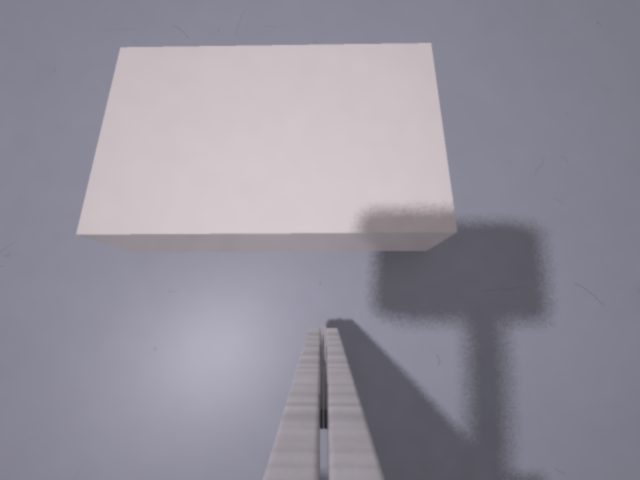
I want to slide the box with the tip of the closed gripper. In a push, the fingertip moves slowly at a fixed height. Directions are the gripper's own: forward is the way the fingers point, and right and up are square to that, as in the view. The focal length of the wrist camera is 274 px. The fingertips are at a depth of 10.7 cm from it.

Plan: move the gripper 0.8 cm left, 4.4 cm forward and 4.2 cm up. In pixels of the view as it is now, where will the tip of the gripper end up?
(305, 192)

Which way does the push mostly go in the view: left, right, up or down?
up

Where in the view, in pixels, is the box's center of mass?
(276, 151)

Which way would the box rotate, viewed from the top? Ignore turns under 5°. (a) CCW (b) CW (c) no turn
a
